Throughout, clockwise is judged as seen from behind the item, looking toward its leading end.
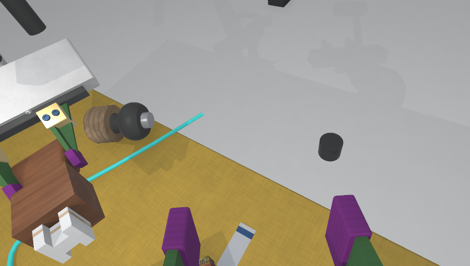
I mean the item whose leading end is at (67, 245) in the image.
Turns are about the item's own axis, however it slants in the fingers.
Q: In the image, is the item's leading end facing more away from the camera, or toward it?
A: Toward
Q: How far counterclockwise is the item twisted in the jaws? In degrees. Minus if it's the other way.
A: -3
